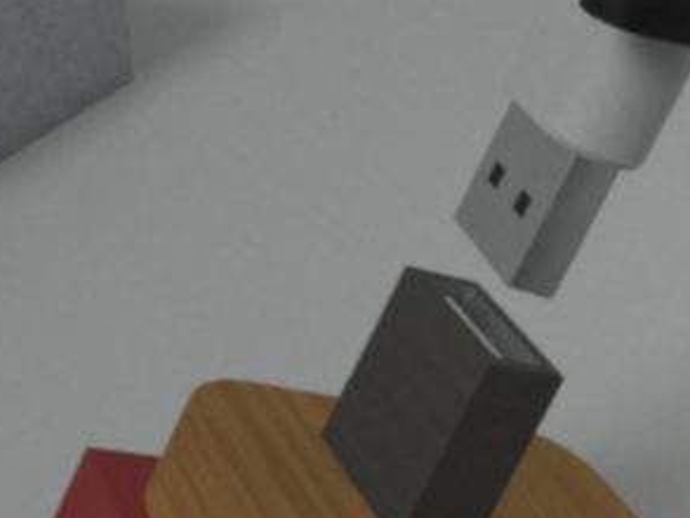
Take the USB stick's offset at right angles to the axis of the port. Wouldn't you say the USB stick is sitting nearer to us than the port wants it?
No
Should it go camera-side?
Yes.
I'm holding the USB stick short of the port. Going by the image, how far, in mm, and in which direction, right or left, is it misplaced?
1 mm, left
